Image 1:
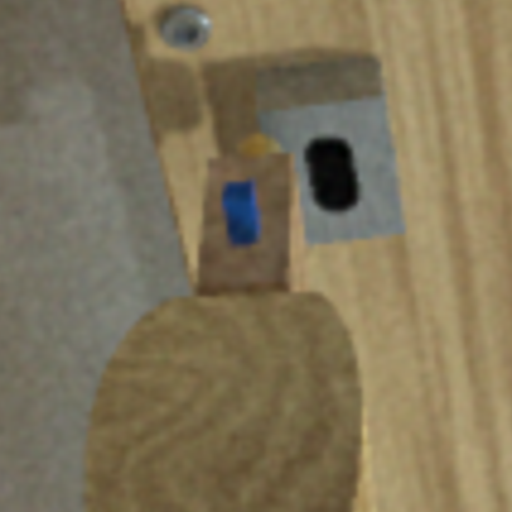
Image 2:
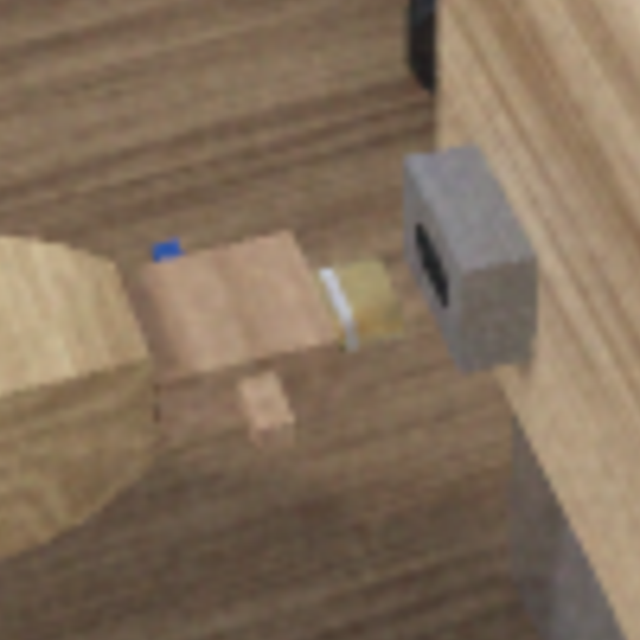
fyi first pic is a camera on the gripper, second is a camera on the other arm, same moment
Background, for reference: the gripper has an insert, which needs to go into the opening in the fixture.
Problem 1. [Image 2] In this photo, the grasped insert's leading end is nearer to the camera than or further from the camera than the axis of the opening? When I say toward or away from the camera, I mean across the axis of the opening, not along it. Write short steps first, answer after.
Image 2: tip at [389, 296], opening at [432, 265]
Image 1: tip at [263, 170], opening at [332, 174]
Let g be the gap along the axis, d the offset away from image 2's camera, and s the offset downward in image 2
s ≈ 1.8 mm
In image 2 it looks 4.0 mm out along the axis: 0.97 g + 0.23 d = 4.0
In image 1 it looks -5.9 mm across the axis (right is positive): -0.74 d - 0.67 s = -5.9
Solving: g = 2.6 mm, d = 6.3 mm
Final answer: Further

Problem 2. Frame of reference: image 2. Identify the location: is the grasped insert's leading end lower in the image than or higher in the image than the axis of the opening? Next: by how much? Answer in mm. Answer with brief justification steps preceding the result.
Tip at [389, 296], opening at [432, 265]
Gap along the axis ≈ 2.6 mm
Pushed straight in, it lands at [419, 290]
Its miss has a component of 22.2 px toward the bottom of the picture
Scale that way ≈ 12.1 px/mm
Offset = 22.2 / 12.1 = 1.8 mm
Final answer: 1.8 mm lower
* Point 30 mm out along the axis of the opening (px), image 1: [344, 431]
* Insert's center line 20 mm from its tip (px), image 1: [252, 337]
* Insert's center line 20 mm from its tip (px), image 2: [154, 353]
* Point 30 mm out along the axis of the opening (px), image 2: [65, 338]
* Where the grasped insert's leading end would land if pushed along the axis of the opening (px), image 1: [263, 151]

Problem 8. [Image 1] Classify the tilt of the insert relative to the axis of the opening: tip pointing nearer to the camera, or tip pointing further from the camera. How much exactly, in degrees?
1 deg nearer
